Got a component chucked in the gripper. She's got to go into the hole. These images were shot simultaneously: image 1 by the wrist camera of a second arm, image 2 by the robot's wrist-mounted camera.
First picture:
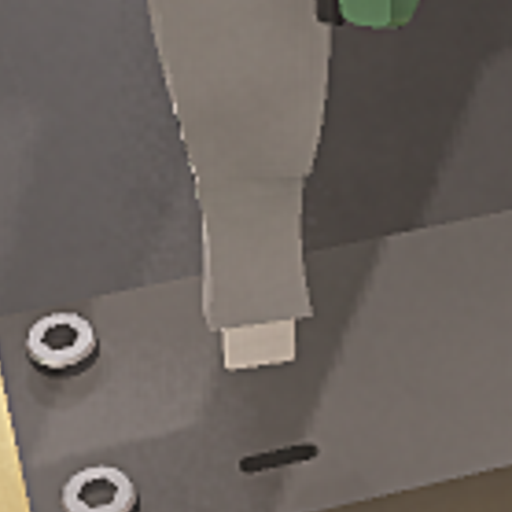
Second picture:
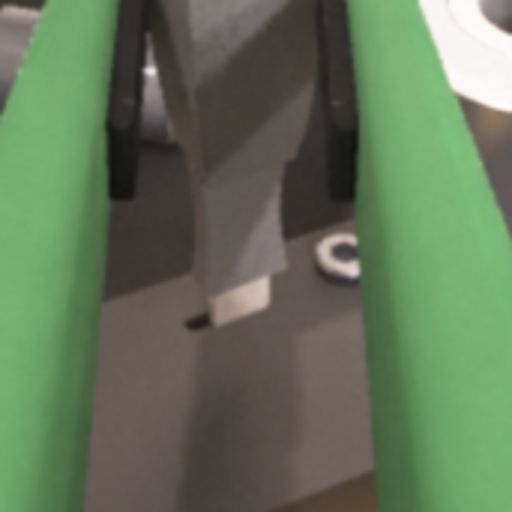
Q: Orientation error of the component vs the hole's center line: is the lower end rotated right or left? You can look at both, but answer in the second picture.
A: Right
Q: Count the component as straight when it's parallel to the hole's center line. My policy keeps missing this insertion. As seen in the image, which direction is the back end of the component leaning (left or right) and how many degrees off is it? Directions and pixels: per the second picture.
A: Left, 3 degrees
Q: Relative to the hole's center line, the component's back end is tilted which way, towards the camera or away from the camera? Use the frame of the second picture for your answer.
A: Towards
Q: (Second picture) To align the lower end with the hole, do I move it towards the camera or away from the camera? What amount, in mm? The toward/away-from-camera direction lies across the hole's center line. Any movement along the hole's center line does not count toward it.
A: 5.1 mm away
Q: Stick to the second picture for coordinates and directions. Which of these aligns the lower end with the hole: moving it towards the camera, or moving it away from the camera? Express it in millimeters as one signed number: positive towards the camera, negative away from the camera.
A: -5.1
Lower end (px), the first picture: (260, 361)
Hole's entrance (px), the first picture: (279, 458)
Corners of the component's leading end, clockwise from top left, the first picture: (224, 362), (294, 351), (296, 359), (226, 370)
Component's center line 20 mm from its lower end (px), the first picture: (246, 161)
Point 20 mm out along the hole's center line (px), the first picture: (249, 285)
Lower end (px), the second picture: (240, 312)
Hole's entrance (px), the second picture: (216, 316)
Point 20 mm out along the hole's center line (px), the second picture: (220, 154)
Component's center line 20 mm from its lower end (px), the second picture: (236, 155)
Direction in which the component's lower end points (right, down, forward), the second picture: [0.03, 0.80, 0.60]
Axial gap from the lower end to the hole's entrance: 5.7 mm
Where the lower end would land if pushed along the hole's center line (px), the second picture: (238, 357)
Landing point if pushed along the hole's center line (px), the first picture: (268, 407)
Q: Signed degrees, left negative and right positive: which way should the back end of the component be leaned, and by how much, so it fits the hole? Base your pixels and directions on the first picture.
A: -4°
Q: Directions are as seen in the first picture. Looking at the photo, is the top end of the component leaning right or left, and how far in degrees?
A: Right, 4°
